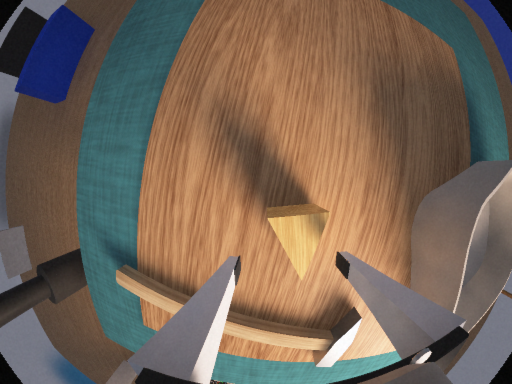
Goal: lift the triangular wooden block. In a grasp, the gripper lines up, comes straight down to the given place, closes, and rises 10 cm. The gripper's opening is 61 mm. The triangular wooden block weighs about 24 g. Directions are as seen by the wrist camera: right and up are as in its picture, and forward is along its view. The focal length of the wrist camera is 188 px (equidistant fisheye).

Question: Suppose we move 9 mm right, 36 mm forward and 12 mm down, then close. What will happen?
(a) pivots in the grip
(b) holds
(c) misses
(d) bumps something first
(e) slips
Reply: b
